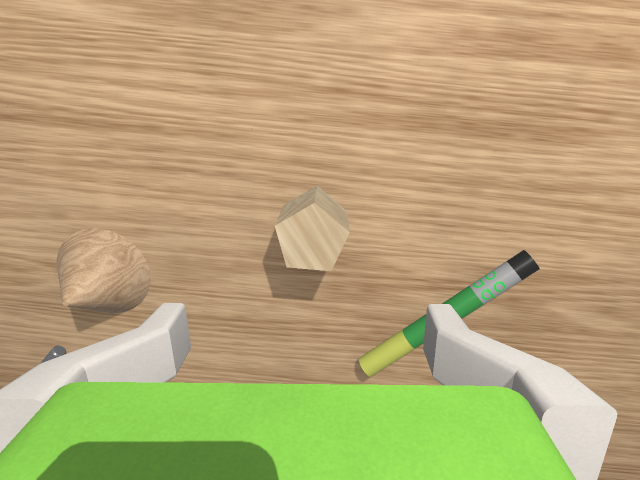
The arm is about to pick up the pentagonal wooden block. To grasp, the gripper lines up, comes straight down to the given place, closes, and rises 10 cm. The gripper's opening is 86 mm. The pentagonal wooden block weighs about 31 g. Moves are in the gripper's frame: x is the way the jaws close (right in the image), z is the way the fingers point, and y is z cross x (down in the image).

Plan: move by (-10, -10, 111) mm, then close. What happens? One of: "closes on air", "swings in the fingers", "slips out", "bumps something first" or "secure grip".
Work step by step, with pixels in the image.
Open fingertips: (229, 213) and (370, 213)
Their height above the table: 25 mm
Way in: clear.
The fingers overlap it by 18 mm from their tips.
Width at the pads: 42 mm
Once gripped, the pads press on it head-on.
Weight: about 31 g
Center of mass: (312, 228), 11 mm horizontally from the middle of where it's gripped
The pads can hold that.
Answer: secure grip

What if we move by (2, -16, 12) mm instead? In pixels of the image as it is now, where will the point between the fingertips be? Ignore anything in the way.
(313, 274)

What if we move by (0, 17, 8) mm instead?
(308, 354)
